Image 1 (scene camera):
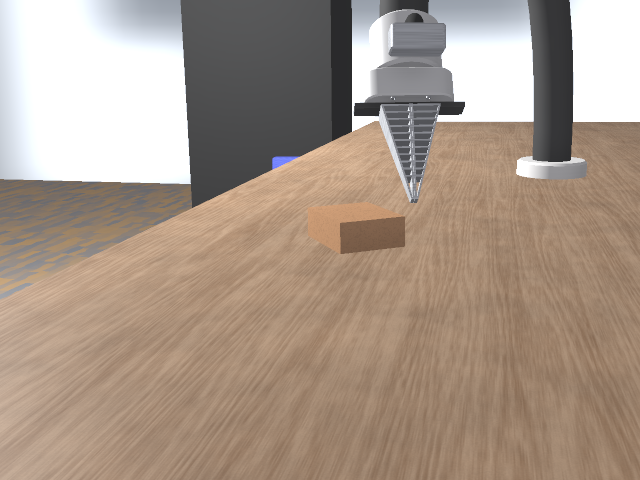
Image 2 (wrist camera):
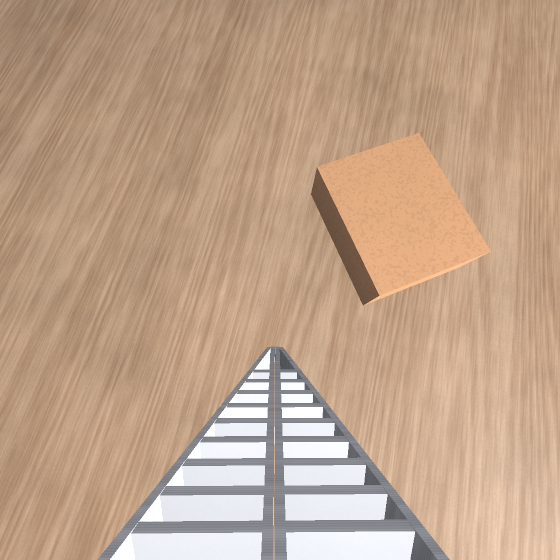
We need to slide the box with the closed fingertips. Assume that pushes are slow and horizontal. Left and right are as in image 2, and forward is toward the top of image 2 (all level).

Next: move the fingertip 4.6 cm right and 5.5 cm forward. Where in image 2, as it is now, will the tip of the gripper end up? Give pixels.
(370, 240)

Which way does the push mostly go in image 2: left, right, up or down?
up

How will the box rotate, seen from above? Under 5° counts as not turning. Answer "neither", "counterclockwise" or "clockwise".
neither
